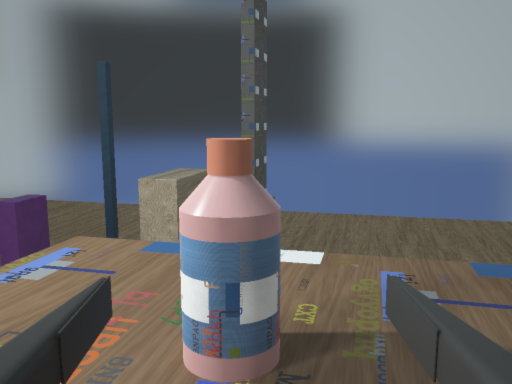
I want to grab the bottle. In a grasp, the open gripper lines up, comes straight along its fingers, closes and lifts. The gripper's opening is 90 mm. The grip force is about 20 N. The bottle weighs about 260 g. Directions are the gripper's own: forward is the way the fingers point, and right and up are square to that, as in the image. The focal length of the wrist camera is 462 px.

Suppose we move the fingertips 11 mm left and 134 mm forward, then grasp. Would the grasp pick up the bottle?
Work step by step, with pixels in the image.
Open fingertips: [158, 213] and [305, 213]
Their height above the table: 98 mm
Way in: clear.
The fingers overlap it by 24 mm from their tips.
Width at the pads: 60 mm
Once gripped, the pads press on it about 15° from head-on.
Weight: about 260 g
Center of mass: [230, 270]
The pads can hold that.
Answer: Yes.

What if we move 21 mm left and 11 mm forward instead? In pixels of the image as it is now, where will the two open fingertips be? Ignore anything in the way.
[59, 284] and [316, 282]
